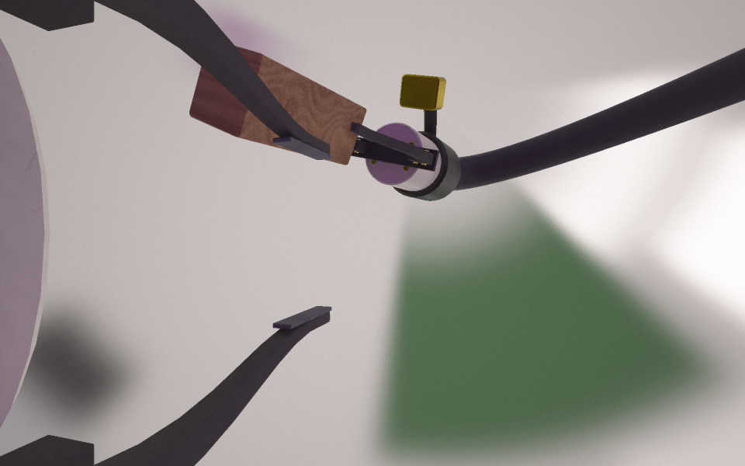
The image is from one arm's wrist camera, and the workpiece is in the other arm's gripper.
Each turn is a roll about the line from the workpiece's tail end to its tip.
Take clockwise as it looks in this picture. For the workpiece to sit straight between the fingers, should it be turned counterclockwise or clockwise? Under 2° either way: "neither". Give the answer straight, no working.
Counterclockwise
